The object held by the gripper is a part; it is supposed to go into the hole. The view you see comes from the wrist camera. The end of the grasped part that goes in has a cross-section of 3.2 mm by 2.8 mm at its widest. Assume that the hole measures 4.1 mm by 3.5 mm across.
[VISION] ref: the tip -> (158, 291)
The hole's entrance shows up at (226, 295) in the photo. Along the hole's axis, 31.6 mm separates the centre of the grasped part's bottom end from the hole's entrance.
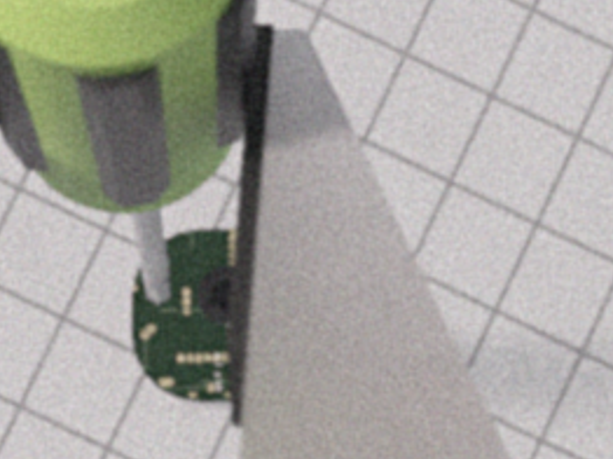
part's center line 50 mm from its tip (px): (143, 200)
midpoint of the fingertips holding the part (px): (126, 62)
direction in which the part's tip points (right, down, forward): [-0.07, 0.30, 0.95]
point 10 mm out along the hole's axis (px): (223, 300)
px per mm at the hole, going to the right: 7.1
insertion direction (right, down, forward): [-0.03, 0.06, 1.00]
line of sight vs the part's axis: 11°
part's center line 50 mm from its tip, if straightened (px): (119, 320)
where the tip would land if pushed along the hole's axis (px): (176, 278)

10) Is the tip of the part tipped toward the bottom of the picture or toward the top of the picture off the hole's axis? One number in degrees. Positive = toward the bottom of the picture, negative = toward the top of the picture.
14

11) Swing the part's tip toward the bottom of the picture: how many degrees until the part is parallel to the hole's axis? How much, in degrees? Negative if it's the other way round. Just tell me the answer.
-14

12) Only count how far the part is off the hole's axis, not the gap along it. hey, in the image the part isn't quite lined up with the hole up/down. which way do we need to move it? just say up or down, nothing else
down

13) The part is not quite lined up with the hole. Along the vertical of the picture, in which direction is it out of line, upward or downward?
Upward

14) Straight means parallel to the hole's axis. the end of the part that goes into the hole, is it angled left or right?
left

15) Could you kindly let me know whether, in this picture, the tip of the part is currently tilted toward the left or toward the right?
The tip is tilted toward the left.
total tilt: 14°
